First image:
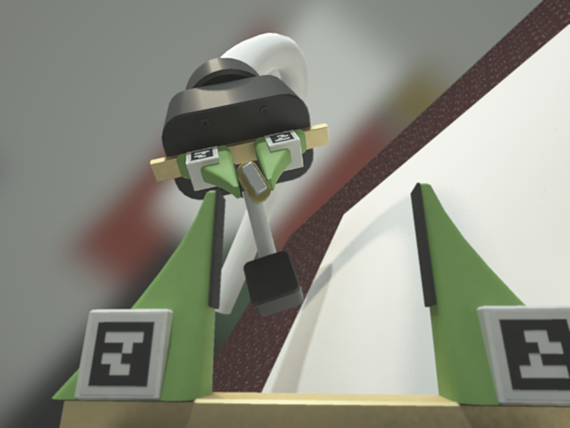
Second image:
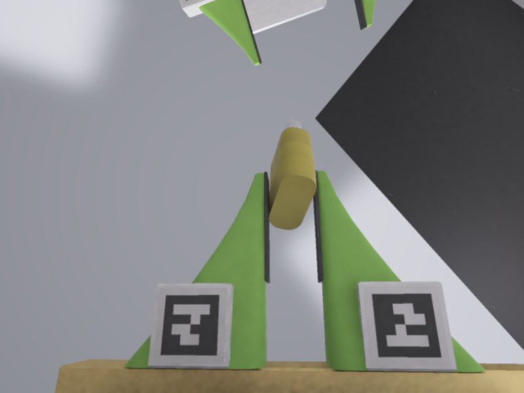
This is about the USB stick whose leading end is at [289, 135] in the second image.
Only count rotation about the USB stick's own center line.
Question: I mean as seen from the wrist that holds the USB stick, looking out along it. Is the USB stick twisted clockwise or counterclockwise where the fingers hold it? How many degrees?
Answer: 18° clockwise
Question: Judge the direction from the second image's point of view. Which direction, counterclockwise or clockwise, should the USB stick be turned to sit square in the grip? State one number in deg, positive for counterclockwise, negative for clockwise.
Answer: 18
